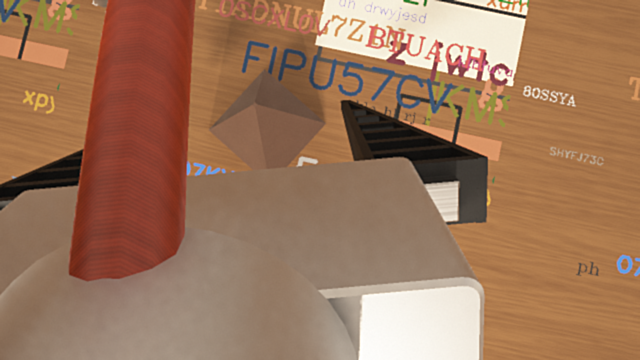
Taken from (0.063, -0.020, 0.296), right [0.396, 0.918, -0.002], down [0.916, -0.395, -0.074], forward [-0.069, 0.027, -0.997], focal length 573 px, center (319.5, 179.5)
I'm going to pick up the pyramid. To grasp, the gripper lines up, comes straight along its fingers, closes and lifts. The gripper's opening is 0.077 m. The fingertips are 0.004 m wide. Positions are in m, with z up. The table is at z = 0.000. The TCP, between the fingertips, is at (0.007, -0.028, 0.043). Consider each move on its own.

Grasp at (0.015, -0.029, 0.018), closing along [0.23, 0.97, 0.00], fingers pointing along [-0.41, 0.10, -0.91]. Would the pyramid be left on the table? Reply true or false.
true

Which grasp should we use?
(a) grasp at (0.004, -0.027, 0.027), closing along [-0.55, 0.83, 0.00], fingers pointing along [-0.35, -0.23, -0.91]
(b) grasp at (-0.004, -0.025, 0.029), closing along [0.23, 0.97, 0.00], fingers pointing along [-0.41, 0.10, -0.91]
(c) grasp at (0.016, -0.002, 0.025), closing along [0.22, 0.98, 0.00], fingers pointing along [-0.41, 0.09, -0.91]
(a)

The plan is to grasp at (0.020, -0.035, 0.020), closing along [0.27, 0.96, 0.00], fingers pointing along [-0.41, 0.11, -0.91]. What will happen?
It slips out as the fingers close.

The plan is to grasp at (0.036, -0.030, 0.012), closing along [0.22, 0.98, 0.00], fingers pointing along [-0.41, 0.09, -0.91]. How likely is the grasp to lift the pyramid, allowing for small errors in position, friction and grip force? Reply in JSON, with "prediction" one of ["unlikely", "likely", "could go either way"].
{"prediction": "unlikely"}

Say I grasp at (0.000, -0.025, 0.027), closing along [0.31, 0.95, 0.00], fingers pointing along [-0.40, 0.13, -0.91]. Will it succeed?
No
